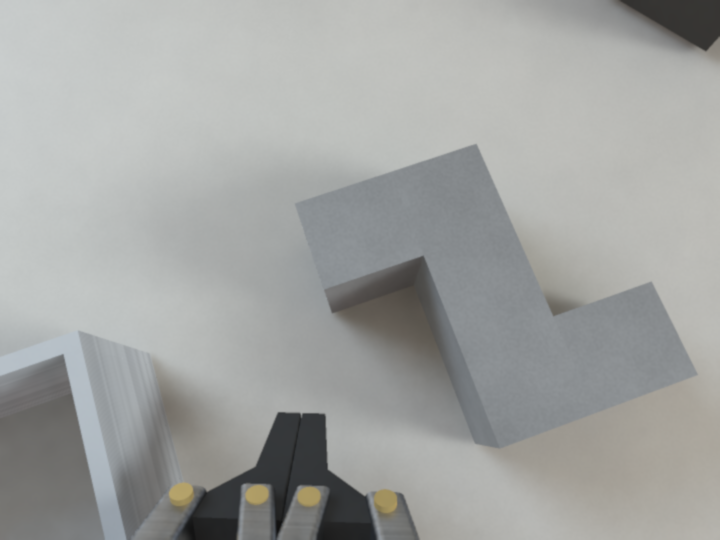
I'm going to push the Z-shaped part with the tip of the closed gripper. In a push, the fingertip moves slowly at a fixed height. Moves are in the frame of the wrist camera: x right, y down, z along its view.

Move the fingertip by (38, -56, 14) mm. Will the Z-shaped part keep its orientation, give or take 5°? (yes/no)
no
